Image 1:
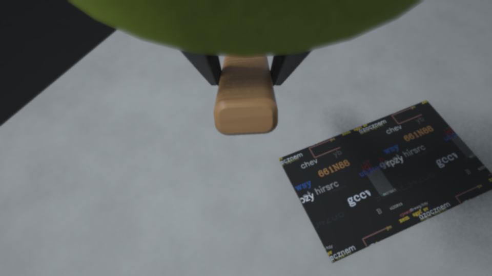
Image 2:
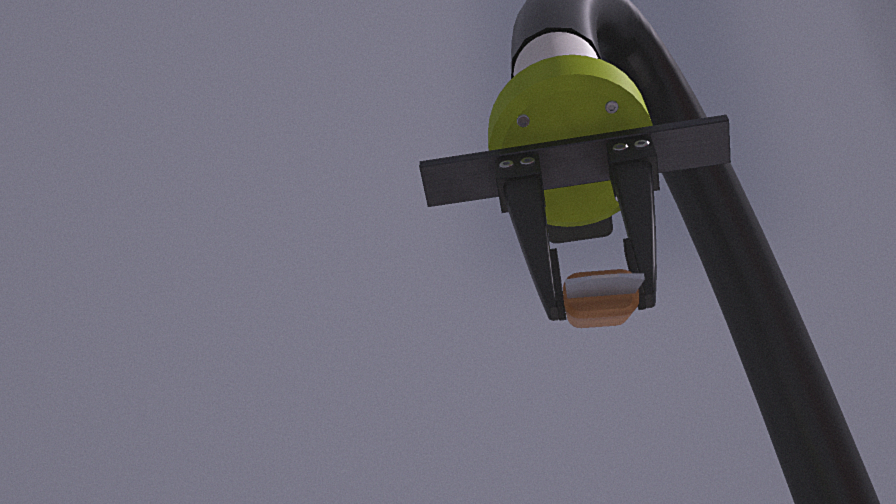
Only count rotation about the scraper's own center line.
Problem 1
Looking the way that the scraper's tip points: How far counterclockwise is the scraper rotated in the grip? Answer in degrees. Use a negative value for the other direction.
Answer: 3
